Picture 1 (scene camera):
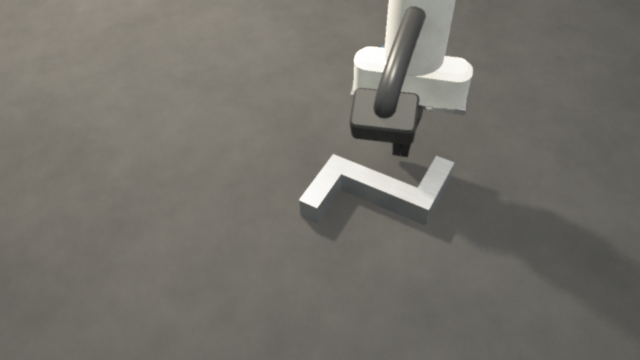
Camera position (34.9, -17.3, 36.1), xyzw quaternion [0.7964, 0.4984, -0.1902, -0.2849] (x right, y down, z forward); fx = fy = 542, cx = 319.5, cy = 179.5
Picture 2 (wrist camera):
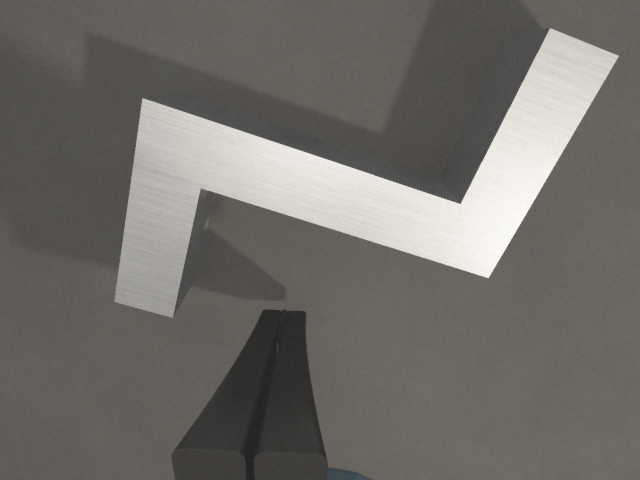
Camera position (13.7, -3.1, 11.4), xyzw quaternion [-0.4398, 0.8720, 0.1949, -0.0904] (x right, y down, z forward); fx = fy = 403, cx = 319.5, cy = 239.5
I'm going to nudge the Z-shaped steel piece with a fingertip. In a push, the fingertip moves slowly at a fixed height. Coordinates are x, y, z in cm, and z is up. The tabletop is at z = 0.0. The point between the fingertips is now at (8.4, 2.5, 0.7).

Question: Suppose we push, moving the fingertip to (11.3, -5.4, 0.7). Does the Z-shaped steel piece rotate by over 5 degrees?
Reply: Yes.
